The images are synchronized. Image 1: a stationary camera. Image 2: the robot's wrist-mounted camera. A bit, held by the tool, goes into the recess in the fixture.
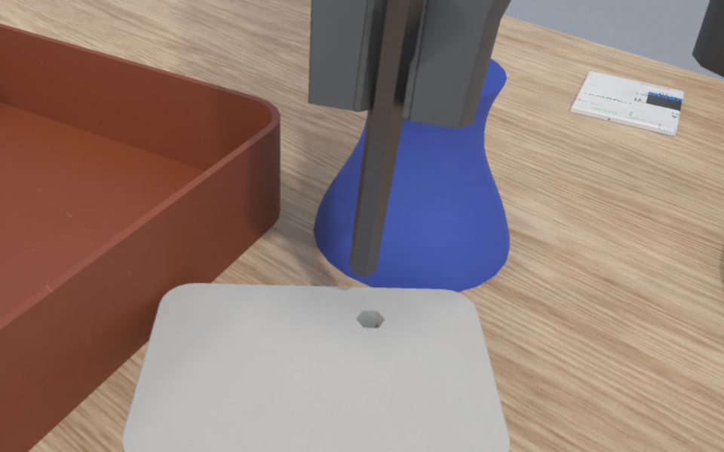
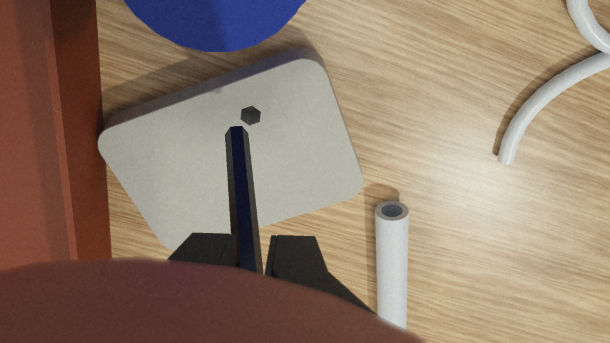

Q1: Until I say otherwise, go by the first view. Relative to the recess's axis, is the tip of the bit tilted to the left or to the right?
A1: left
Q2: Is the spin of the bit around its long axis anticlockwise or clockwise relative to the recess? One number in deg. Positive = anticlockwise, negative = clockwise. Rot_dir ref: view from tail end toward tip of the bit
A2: -21.9
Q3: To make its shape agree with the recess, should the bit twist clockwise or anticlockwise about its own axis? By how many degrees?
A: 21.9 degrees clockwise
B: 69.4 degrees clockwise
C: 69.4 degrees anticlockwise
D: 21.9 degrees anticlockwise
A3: D
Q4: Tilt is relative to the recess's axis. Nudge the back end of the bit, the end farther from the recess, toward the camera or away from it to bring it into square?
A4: Away from it
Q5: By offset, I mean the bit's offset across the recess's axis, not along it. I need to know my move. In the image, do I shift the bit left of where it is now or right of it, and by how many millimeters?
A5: Right of it, 3.4 mm
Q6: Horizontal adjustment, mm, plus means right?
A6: 3.4 mm
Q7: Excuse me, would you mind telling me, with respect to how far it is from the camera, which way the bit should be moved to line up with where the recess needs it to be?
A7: Nearer the camera
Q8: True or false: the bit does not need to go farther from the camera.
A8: True
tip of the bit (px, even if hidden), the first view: (362, 266)
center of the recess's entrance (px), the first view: (370, 319)
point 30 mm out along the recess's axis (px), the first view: (379, 229)
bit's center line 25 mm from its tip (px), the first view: (372, 203)
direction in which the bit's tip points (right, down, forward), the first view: [-0.09, 0.64, 0.76]
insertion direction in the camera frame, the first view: [-0.07, 0.82, 0.57]
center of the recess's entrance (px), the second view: (250, 115)
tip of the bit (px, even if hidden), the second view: (236, 133)
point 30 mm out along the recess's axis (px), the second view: (246, 157)
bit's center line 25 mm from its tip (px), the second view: (241, 188)
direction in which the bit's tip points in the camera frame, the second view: [-0.15, -0.71, 0.69]
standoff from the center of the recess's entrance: 16.1 mm
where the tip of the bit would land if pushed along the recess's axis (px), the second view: (239, 112)
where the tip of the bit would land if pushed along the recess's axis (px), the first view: (358, 312)
